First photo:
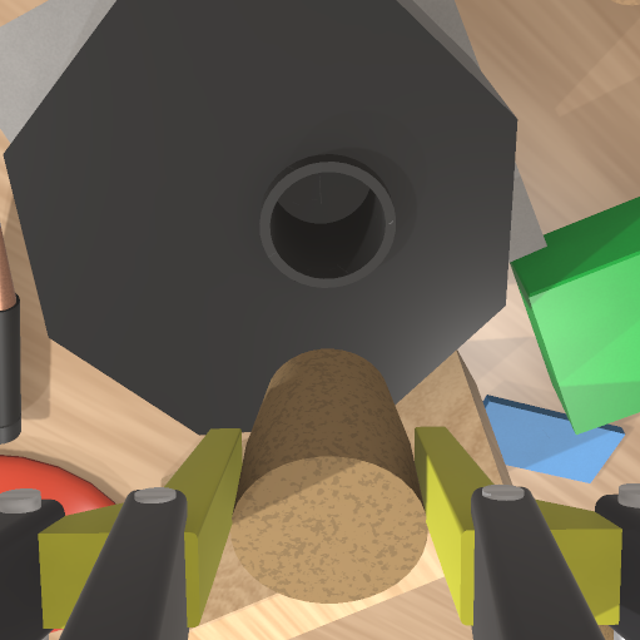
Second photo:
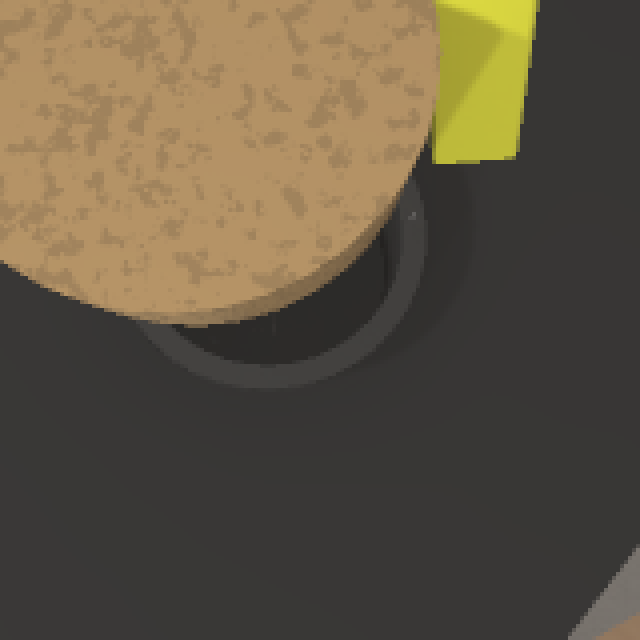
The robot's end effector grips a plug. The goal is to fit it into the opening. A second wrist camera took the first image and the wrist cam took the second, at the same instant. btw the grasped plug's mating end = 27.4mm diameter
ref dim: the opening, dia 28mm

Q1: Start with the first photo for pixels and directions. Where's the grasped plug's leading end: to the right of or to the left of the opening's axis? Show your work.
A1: Leading end at (327, 401), opening at (327, 227)
Gap along the axis ≈ 68.3 mm
Pushed straight in, it lands at (312, 240)
Its miss has a component of 16.6 px left
Scale that way ≈ 4.12 px/mm
Offset = 16.6 / 4.12 = 4.0 mm
Answer: Left

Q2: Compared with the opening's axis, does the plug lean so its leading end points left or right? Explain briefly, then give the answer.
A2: Leading end at (327, 401)
30 mm back along its center line: (328, 514)
If it were straight, that would be at (338, 514)
The difference has a component of 9.4 px left
At about 6.62 px/mm, that's 9.4 / 6.62 = 1.4 mm
Its rear end leans asin(1.4 / 30) = 3° that way, so its leading end points right
Answer: Right

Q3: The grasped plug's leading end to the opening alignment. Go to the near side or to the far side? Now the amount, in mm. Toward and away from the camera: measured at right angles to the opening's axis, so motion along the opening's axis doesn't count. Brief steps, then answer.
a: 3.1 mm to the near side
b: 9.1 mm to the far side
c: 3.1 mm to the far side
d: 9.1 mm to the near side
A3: Leading end at (327, 401), opening at (327, 227)
Gap along the axis ≈ 68.3 mm
Pushed straight in, it lands at (312, 240)
Its miss has a component of 11.7 px to the far side
Scale that way ≈ 3.78 px/mm
Offset = 11.7 / 3.78 = 3.1 mm
Answer: a
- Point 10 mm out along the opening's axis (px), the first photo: (330, 244)
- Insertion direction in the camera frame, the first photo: [-0.04, -0.53, 0.85]
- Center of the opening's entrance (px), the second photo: (268, 237)
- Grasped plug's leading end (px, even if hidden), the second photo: (219, 162)
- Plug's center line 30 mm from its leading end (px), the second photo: (179, 76)
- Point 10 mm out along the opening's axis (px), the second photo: (268, 224)
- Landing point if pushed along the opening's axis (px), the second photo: (236, 272)

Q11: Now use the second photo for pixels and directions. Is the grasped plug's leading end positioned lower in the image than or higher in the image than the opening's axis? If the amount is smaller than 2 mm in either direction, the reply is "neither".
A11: Lower

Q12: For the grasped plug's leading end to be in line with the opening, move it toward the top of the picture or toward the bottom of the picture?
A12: Up
